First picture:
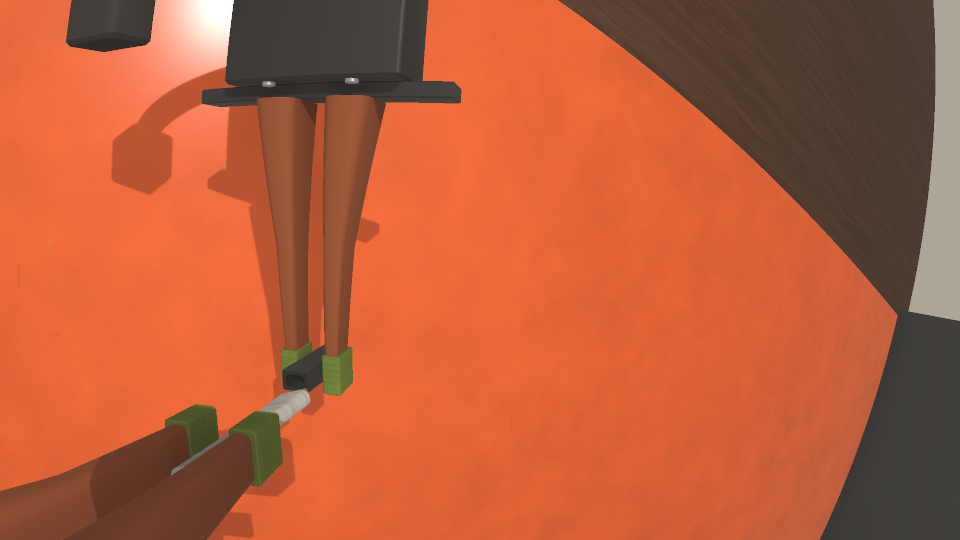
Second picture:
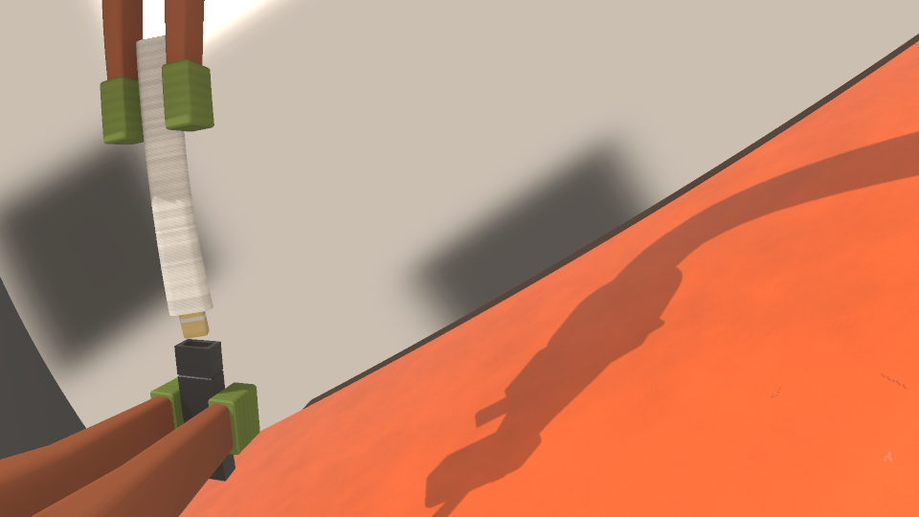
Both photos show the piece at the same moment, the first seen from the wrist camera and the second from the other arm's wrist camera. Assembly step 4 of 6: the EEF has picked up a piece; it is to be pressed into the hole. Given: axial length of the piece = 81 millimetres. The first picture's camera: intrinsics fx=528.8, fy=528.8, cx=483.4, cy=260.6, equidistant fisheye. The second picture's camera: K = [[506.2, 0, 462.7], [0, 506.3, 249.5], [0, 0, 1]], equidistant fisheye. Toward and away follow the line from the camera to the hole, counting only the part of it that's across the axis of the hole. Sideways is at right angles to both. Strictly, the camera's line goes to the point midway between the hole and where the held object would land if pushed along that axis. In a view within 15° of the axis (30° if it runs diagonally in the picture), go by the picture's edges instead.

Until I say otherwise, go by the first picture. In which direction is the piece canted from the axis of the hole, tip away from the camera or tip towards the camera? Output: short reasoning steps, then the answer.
Tip at [300, 394]
20 mm back along its center line: [281, 409]
If it were straight, that would be at [274, 413]
The difference has a component of 7.1 px towards the camera
At about 2.28 px/mm, that's 7.1 / 2.28 = 3.1 mm
Its rear end leans asin(3.1 / 20) = 9° that way, so its tip points away from the camera
Answer: away
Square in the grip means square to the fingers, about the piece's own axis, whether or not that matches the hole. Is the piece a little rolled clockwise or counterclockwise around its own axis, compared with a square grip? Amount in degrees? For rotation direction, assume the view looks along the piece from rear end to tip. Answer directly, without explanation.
14 deg counterclockwise
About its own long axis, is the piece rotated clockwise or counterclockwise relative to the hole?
counterclockwise
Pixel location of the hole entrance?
[295, 381]
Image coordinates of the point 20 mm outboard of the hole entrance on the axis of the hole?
[269, 399]
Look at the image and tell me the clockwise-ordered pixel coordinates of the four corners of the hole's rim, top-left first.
[285, 373], [303, 376], [304, 389], [286, 386]
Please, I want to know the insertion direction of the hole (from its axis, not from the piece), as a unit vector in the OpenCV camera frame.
[0.13, -0.10, 0.99]
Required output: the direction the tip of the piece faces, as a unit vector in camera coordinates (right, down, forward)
[0.00, -0.01, 1.00]
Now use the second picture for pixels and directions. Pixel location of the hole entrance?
[197, 343]
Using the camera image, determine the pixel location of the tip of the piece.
[196, 334]
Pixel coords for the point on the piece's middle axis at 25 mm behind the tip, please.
[178, 245]
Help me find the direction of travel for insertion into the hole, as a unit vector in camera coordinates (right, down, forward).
[-0.02, 1.00, 0.09]
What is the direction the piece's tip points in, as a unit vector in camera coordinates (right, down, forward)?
[0.10, 0.98, 0.18]
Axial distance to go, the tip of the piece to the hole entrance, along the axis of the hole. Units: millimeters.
1.1 mm
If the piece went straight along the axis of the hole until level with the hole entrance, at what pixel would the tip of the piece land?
[197, 338]
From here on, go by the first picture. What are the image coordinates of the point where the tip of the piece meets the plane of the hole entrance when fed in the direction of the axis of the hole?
[301, 393]
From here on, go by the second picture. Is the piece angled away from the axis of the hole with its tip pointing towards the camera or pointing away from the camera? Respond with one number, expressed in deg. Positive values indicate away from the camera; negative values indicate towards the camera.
1
